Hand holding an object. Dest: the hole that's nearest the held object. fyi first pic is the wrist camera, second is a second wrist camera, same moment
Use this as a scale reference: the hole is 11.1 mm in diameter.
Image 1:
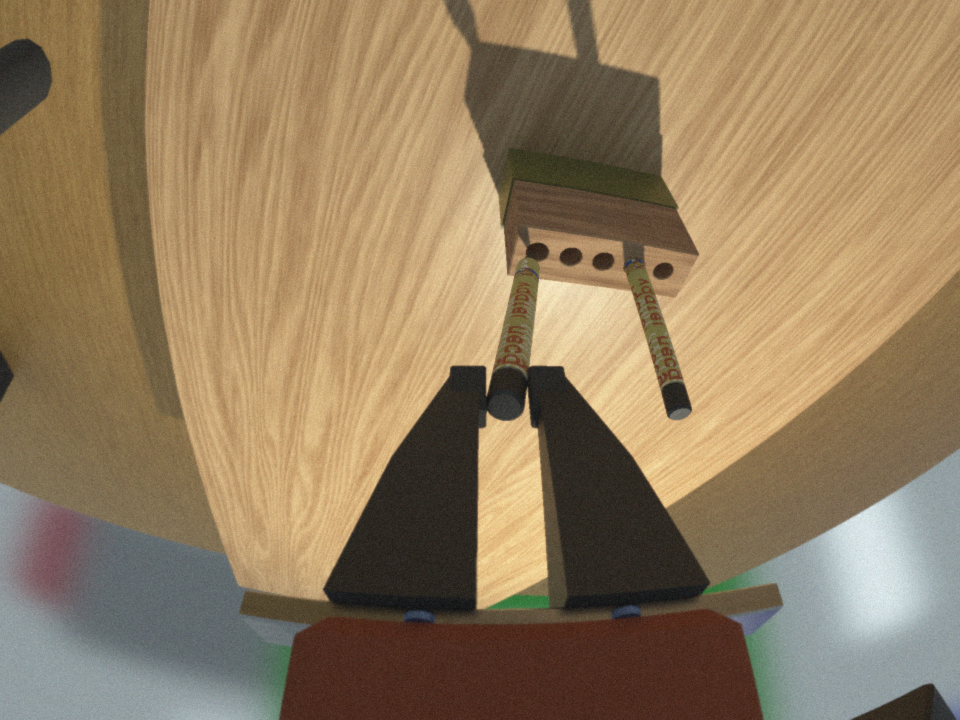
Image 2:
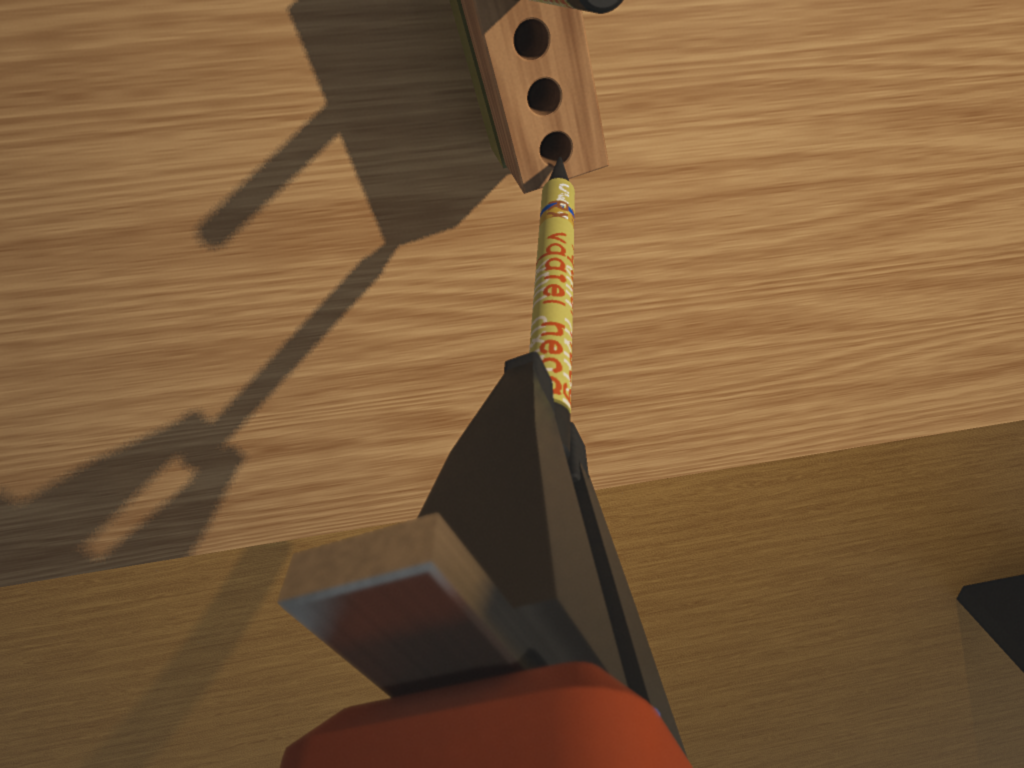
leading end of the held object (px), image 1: [530, 253]

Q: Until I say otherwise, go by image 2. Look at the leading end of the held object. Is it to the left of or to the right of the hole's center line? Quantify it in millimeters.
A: right, 1 mm

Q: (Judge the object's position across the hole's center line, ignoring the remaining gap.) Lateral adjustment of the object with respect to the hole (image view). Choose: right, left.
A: Left
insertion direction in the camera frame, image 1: [-0.01, -0.77, 0.63]
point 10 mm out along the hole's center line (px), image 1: [539, 265]
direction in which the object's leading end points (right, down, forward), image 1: [0.14, -0.52, 0.84]
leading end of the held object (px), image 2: [559, 158]

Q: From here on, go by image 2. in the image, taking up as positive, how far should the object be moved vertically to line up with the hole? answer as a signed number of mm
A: +3 mm

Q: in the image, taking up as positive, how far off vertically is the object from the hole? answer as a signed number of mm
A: -3 mm
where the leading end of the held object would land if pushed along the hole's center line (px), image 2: [559, 158]
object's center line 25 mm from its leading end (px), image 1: [527, 271]
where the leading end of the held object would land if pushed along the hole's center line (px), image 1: [530, 252]
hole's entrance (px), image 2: [555, 149]
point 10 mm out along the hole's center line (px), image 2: [562, 156]
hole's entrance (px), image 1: [537, 252]

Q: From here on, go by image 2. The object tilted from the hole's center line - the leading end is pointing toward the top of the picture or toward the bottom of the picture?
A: up

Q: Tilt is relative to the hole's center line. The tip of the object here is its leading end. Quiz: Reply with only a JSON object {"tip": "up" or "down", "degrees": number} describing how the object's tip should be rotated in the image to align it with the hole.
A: {"tip": "down", "degrees": 16}
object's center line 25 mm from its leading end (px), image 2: [557, 199]

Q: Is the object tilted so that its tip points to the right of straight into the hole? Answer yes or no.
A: yes

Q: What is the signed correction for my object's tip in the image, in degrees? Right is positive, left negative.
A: -14°
